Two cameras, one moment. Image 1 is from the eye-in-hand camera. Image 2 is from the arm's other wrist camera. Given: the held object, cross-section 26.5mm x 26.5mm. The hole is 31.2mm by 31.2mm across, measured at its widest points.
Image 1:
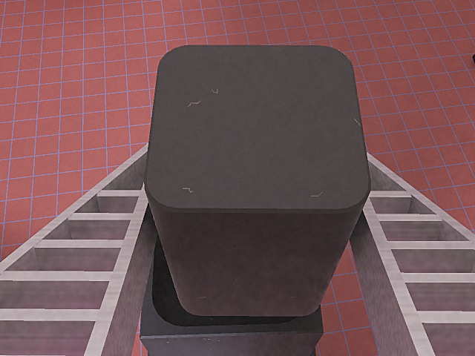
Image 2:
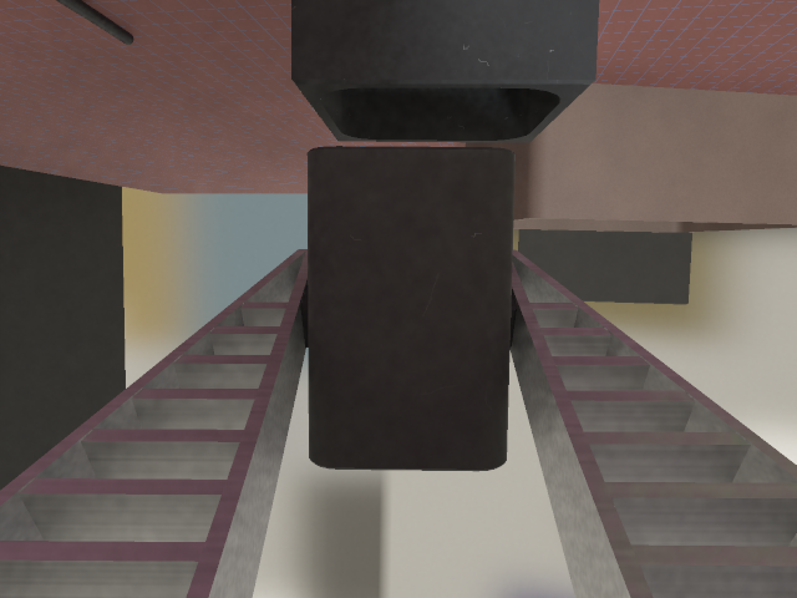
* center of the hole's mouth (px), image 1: (229, 249)
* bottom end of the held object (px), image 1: (249, 248)
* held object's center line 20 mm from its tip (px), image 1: (252, 197)
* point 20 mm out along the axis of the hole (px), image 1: (229, 203)
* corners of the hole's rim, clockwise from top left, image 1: (157, 186), (297, 182), (313, 322), (149, 327)
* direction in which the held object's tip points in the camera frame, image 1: [0.00, 0.53, 0.85]
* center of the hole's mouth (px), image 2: (436, 119)
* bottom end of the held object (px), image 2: (409, 162)
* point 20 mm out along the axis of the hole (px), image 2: (433, 254)
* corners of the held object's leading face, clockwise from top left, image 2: (301, 145), (522, 146), (486, 174), (329, 173)
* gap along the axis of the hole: 6.7 mm
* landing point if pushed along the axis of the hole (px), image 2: (410, 114)
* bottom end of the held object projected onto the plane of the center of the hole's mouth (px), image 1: (248, 261)
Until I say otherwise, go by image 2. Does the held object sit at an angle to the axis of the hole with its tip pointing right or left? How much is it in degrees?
0°
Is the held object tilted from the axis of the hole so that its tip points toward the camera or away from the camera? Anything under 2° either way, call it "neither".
neither
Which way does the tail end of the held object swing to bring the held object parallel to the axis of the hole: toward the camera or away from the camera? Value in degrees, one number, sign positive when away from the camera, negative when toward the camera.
-1
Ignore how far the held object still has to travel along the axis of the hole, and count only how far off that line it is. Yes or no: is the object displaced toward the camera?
Yes
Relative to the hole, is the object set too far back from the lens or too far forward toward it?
Too far forward toward the lens, 2.8 mm.
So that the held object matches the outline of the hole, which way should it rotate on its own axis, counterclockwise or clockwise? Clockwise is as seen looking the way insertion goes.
counterclockwise
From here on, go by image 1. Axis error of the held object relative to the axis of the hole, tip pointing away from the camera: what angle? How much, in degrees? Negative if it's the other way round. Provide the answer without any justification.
-1
